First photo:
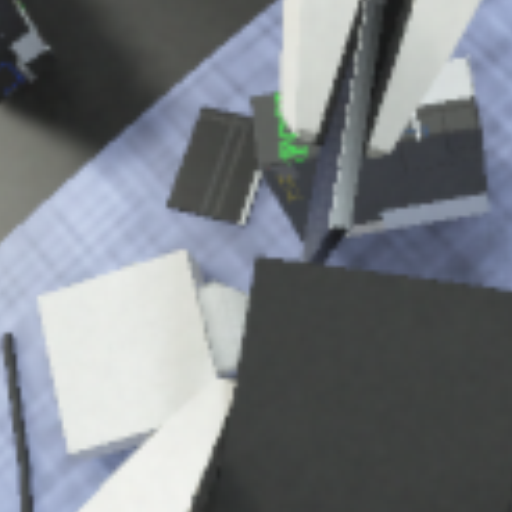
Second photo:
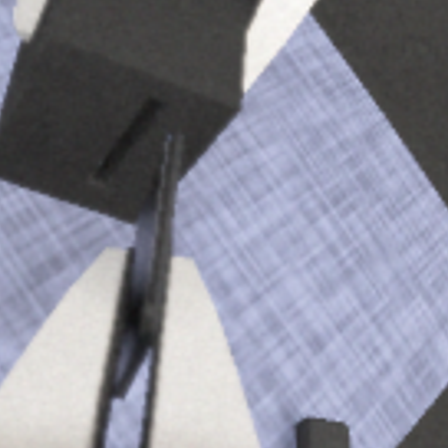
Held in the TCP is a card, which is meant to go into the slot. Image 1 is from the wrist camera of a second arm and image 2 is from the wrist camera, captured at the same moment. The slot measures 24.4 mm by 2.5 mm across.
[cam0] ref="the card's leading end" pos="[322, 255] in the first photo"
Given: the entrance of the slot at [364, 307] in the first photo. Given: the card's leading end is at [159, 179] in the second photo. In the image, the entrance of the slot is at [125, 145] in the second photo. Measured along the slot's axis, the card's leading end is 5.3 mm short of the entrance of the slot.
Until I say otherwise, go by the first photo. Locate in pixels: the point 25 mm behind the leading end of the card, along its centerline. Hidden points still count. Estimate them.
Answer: [352, 66]
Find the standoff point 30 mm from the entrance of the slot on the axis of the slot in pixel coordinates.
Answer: [397, 79]
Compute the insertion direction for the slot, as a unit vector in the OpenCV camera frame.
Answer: [-0.14, 0.98, -0.17]
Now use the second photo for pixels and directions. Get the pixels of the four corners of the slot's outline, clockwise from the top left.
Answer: [149, 98], [164, 104], [104, 186], [90, 181]
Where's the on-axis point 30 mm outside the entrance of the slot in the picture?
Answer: [96, 314]
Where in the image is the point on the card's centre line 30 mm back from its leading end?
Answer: [134, 355]
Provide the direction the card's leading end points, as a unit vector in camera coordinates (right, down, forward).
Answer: [0.11, -0.85, 0.52]
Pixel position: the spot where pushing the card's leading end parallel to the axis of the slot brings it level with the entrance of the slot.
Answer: [163, 152]
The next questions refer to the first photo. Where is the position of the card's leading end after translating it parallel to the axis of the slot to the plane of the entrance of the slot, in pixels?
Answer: [315, 297]
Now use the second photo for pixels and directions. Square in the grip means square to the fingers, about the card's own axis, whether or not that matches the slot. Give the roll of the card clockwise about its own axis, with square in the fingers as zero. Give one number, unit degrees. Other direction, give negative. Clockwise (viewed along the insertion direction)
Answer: 8
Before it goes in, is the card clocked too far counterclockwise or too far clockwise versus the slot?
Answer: counterclockwise
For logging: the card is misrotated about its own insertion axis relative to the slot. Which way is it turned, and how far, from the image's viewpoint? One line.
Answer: counterclockwise 12 degrees
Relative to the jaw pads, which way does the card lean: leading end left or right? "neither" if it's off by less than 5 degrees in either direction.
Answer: neither
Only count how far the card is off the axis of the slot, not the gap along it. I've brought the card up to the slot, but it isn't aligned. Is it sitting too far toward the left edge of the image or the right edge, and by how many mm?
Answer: The right edge, 6 mm
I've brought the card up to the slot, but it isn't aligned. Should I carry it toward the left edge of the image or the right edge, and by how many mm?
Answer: The left edge, 6 mm
